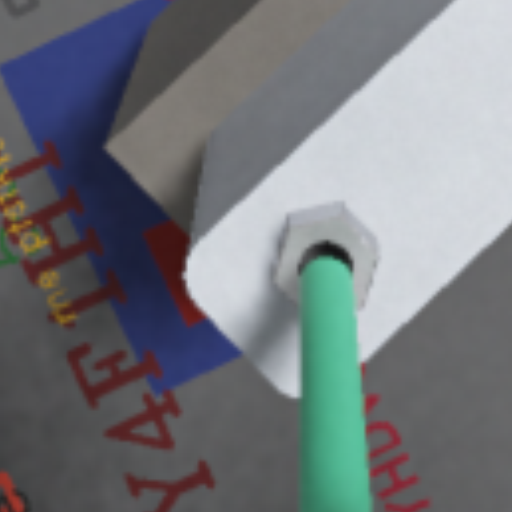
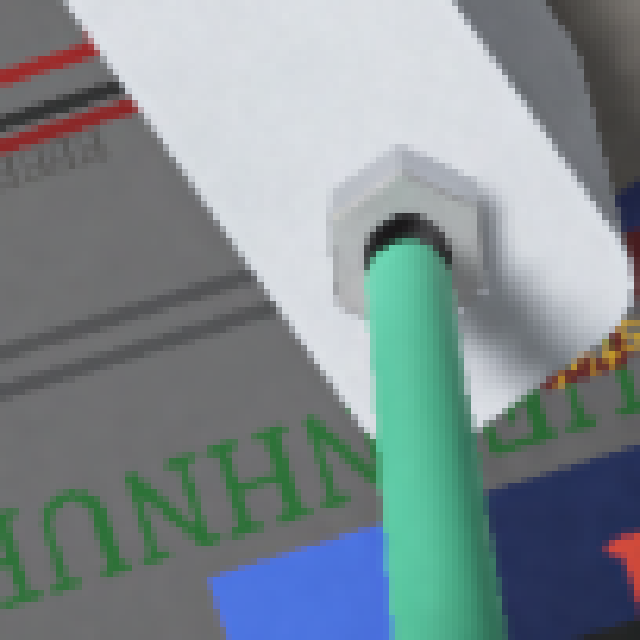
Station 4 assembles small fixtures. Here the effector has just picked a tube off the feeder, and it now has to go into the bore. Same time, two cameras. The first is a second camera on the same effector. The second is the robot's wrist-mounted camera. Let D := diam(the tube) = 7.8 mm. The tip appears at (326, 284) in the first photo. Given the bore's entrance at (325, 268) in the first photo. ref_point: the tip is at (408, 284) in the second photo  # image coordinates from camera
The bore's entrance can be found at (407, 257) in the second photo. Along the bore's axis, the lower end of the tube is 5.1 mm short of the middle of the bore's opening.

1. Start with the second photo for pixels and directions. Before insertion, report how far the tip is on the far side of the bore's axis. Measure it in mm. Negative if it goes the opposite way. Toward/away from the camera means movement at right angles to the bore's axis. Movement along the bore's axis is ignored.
+0.1
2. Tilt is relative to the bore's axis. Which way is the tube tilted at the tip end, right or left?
Left
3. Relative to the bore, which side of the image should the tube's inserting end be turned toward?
Right
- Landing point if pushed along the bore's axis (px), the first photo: (325, 268)
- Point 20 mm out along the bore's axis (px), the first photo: (329, 335)
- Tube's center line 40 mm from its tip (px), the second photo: (439, 554)
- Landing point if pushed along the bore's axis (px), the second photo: (407, 258)
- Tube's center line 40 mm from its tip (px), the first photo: (332, 454)
